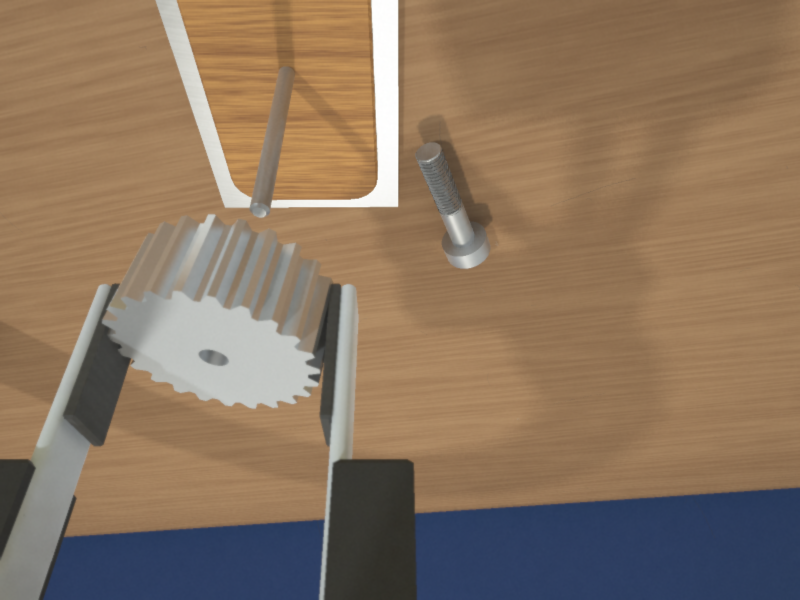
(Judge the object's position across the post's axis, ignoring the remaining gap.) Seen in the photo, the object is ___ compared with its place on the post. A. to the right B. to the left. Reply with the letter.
B
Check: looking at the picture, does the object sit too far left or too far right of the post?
Too far left
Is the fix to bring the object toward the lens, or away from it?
Away from the lens, 3.0 mm.
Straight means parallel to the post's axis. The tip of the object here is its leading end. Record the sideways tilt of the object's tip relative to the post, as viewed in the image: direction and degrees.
Right, 7°
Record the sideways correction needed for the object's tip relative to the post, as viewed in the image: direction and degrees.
Left, 7°
